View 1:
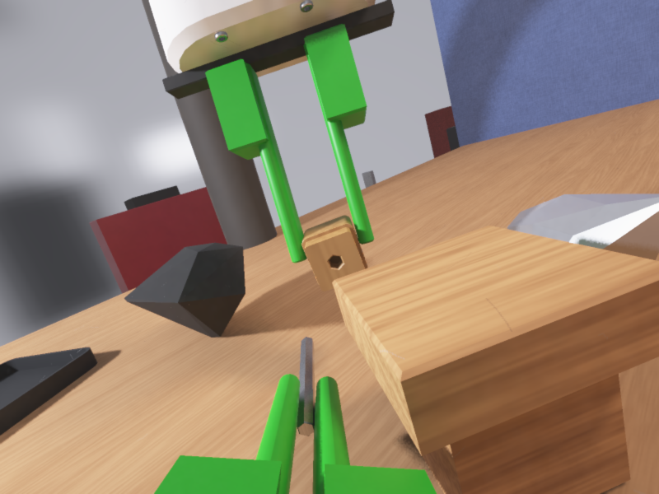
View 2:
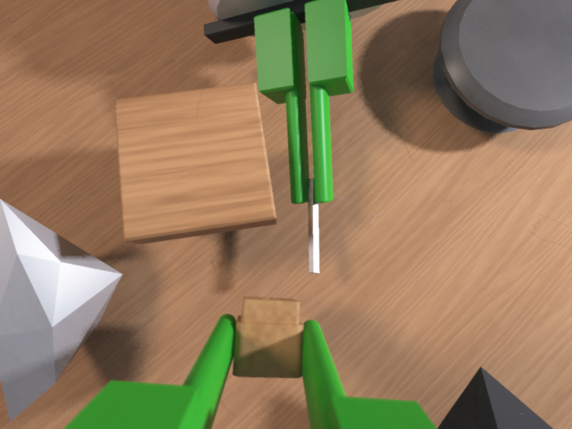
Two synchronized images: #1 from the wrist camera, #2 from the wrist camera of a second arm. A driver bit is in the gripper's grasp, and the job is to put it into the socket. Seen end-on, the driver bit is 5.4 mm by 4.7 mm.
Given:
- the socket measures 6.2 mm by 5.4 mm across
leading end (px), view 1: [307, 341]
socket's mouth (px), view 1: [335, 262]
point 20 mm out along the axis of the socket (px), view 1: [337, 281]
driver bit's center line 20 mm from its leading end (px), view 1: [307, 372]
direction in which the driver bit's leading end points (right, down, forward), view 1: [-0.03, -0.28, 0.96]
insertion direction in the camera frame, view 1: [0.01, -0.29, 0.96]
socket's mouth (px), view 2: [269, 298]
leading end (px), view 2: [313, 273]
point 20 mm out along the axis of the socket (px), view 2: [272, 245]
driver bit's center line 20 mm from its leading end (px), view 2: [313, 231]
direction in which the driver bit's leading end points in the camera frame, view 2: [-0.01, 0.98, -0.22]
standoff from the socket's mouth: 11 mm
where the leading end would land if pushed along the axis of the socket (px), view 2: [313, 298]
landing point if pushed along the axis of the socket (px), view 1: [308, 327]
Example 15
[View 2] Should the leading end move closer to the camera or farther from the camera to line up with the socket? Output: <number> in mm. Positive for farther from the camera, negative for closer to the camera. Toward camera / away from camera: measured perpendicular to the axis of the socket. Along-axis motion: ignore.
-27
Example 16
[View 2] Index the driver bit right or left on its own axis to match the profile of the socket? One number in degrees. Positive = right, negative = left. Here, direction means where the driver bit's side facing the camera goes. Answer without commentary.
+8
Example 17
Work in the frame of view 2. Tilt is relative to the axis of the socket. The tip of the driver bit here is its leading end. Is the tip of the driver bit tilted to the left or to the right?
The tip is tilted to the right.
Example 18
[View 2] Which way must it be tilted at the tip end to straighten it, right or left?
left
